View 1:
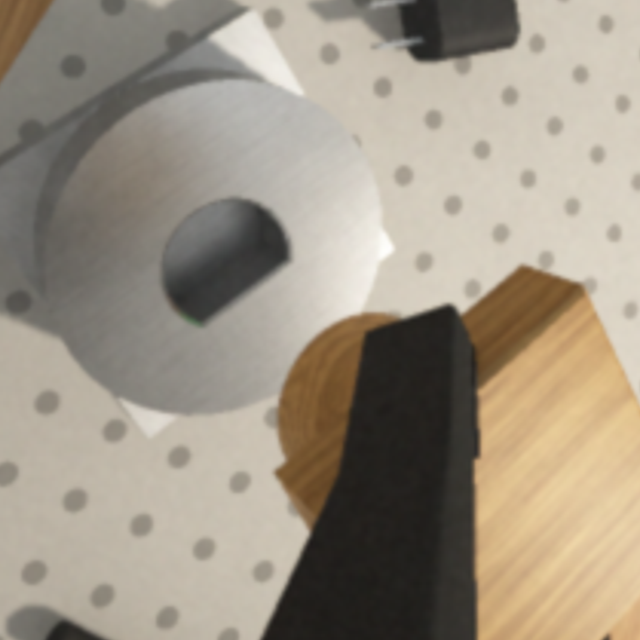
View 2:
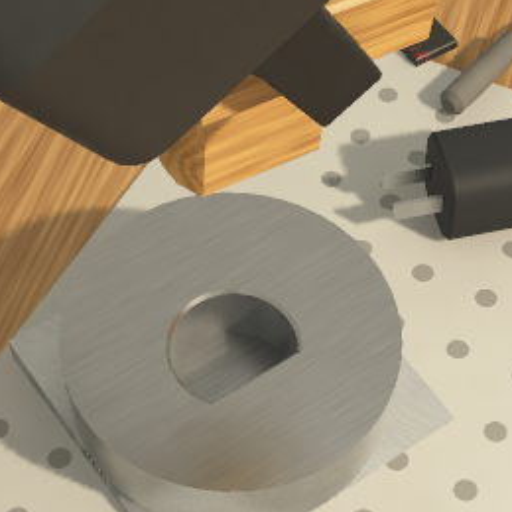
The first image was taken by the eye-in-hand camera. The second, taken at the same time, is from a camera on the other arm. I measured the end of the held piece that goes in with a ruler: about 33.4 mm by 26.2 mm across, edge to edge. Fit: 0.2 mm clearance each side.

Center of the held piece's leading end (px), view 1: (362, 403)
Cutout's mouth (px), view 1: (228, 264)
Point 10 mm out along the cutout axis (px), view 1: (239, 275)
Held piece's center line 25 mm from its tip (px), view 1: (432, 453)
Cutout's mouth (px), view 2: (234, 347)
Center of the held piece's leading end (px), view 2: (237, 141)
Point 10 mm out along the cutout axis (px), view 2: (234, 328)
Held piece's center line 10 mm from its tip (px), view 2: (240, 105)
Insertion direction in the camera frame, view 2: [-0.08, 0.44, 0.90]
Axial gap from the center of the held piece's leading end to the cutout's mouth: 86 mm
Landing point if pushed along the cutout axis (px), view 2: (234, 346)
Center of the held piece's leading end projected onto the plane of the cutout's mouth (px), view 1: (228, 263)
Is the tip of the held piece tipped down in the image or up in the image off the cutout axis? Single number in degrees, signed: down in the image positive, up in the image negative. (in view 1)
5
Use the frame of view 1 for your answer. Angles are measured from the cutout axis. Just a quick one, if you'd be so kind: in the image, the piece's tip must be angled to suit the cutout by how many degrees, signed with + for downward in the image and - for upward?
-5°
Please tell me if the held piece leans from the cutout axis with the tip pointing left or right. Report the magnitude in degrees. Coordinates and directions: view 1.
3° left
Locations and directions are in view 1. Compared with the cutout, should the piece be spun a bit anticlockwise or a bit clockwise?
anticlockwise
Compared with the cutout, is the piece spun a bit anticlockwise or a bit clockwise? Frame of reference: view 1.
clockwise
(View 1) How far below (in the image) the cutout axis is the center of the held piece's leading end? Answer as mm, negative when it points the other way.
0
